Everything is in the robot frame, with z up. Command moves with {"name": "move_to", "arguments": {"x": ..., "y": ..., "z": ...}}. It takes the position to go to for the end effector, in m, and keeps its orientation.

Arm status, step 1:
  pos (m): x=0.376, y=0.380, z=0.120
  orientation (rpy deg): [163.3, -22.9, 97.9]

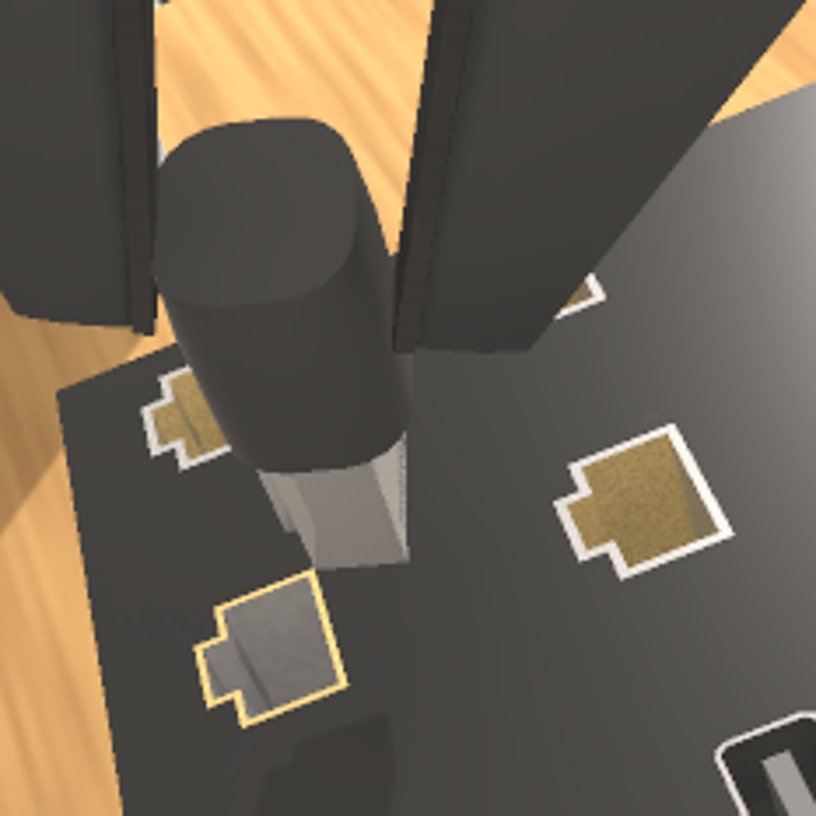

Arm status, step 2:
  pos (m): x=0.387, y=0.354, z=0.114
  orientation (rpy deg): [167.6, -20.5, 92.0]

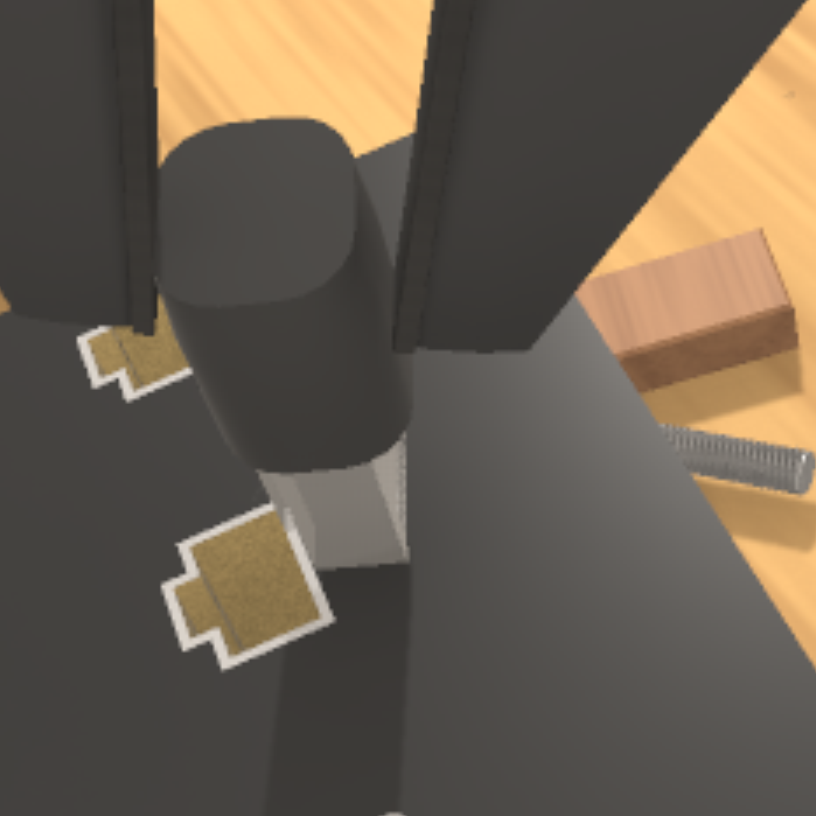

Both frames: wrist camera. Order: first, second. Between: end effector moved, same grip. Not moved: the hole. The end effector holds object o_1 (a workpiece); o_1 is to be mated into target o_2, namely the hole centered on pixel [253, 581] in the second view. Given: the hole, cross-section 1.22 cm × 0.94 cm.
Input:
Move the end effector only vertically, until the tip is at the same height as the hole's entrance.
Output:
{"name": "move_to", "arguments": {"x": 0.387, "y": 0.354, "z": 0.110}}

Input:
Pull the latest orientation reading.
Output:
[167.6, -20.5, 92.0]

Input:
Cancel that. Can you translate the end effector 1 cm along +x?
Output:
{"name": "move_to", "arguments": {"x": 0.397, "y": 0.354, "z": 0.114}}

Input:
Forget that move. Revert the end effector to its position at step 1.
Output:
{"name": "move_to", "arguments": {"x": 0.376, "y": 0.380, "z": 0.120}}
